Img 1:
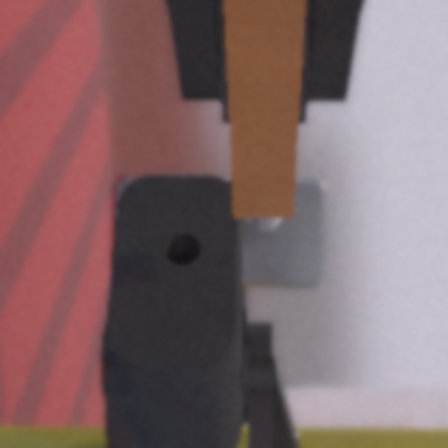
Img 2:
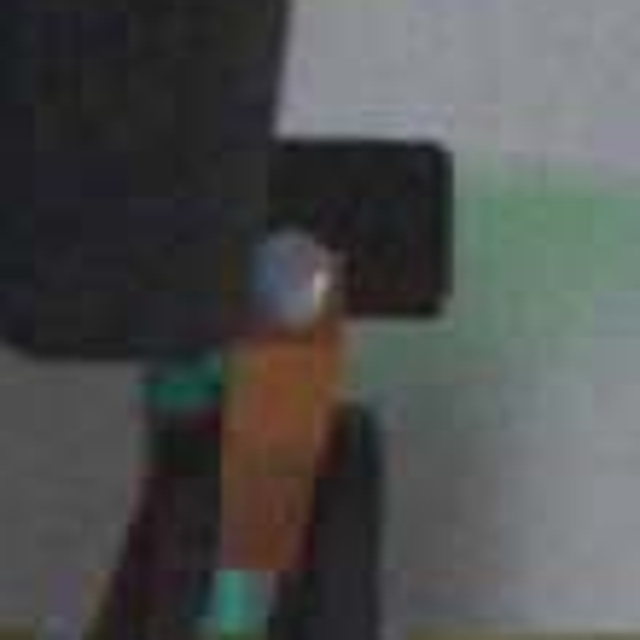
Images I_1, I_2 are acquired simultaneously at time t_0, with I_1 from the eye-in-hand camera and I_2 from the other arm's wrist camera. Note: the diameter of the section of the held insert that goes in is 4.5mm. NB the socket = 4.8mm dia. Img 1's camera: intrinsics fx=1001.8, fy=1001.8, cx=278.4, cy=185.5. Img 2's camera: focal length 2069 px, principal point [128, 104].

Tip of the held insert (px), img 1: [263, 216]
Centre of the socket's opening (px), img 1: [182, 249]
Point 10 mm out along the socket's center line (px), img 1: [177, 209]
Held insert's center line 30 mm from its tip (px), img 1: [264, 61]
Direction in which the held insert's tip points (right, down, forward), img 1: [-0.02, 0.54, 0.84]
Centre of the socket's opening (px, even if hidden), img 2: [130, 190]
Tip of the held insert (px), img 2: [293, 259]
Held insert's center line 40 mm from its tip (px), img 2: [255, 503]
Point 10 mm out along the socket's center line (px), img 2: [128, 269]
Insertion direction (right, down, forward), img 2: [0.01, -0.55, -0.83]
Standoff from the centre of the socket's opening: 7.7 mm
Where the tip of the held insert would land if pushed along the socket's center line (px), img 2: [303, 198]
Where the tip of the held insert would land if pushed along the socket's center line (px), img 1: [263, 246]
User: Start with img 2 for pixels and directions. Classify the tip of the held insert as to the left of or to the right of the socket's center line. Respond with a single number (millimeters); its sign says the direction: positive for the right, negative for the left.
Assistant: 10.5
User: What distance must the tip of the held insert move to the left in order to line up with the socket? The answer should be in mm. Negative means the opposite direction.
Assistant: 10.5
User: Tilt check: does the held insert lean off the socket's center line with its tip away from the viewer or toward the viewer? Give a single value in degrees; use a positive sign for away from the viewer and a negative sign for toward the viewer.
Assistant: 0
